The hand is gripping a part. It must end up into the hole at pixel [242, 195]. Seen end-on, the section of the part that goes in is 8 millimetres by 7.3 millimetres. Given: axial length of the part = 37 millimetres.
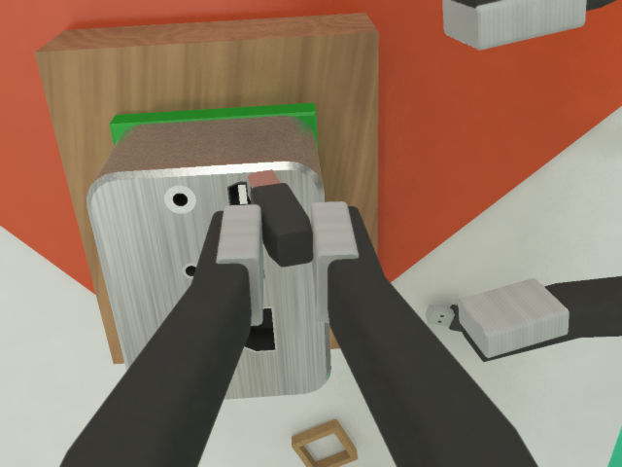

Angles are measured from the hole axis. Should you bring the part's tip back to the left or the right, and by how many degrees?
The right, 13°
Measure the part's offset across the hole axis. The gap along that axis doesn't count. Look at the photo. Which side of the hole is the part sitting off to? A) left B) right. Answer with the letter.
B
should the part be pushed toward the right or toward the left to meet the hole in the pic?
toward the left
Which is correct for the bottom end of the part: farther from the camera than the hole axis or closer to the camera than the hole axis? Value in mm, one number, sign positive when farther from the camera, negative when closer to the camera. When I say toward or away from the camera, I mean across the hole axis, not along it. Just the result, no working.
-10
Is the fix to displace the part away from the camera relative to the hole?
Yes
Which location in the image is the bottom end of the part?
(260, 183)
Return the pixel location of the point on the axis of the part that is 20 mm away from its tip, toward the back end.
(277, 215)
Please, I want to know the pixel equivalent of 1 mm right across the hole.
3.3
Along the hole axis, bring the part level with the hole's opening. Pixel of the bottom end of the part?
(260, 165)
